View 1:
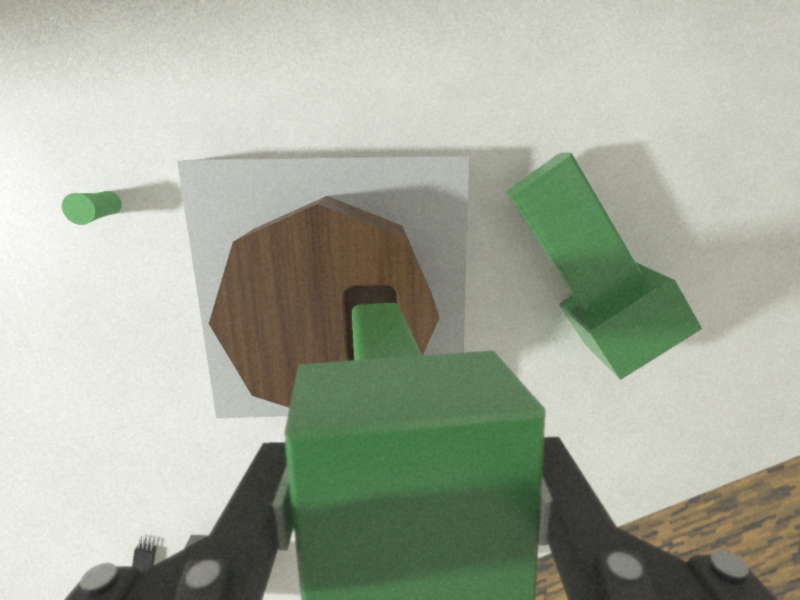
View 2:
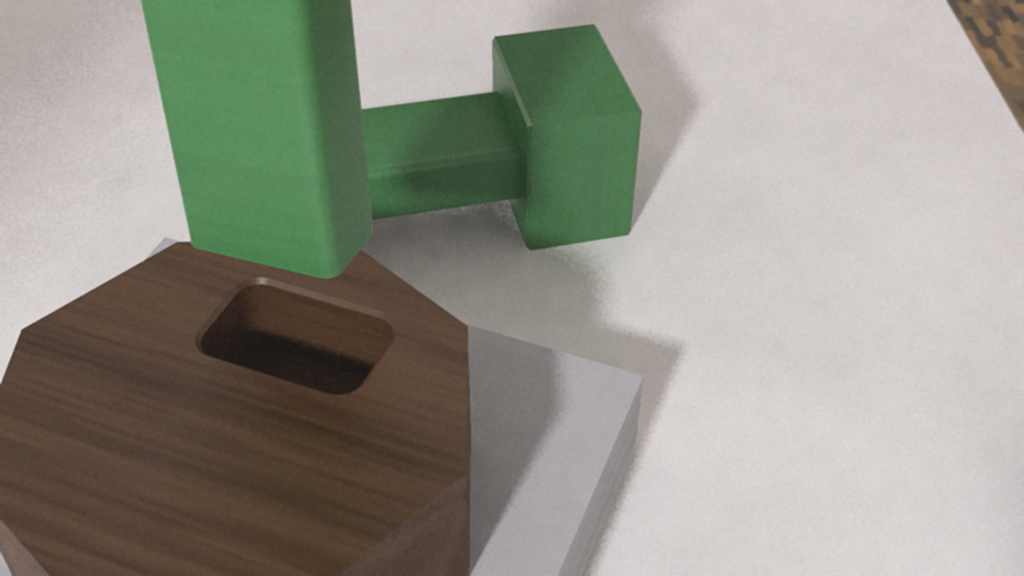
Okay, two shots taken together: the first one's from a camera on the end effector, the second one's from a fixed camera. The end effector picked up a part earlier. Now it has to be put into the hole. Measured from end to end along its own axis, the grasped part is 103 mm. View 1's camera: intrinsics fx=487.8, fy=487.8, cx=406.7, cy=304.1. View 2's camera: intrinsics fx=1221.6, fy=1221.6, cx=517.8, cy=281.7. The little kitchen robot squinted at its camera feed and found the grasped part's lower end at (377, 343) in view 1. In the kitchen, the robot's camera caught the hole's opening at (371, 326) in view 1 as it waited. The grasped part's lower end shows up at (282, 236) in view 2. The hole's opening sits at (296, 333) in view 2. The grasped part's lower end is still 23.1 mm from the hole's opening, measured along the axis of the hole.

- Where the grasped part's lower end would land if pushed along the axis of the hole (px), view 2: (296, 322)
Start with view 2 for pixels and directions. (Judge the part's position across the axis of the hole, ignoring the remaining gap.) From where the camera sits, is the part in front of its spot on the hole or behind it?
behind
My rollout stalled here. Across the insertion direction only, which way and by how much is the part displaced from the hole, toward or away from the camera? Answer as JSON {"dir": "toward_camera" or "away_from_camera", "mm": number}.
{"dir": "away_from_camera", "mm": 3.2}
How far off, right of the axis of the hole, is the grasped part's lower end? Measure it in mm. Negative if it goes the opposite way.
+0.4
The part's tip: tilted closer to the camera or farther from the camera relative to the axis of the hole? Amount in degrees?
6° closer
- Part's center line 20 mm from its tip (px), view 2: (268, 145)
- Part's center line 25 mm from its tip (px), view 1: (383, 368)
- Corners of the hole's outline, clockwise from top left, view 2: (247, 275), (400, 320), (351, 397), (190, 346)
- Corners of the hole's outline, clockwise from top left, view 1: (343, 286), (397, 285), (398, 364), (347, 365)
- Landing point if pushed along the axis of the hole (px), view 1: (378, 323)
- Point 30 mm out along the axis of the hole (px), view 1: (369, 355)
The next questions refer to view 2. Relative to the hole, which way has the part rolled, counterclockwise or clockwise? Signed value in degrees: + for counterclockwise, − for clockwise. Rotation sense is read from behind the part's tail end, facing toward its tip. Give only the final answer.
0
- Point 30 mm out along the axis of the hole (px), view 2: (277, 220)
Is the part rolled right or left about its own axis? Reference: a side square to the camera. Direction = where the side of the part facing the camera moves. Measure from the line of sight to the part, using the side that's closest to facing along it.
Left
